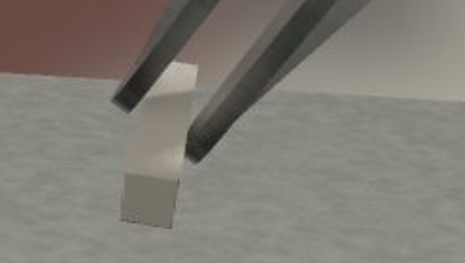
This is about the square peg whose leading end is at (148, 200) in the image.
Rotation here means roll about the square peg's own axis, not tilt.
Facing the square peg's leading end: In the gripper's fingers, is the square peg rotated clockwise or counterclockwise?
counterclockwise
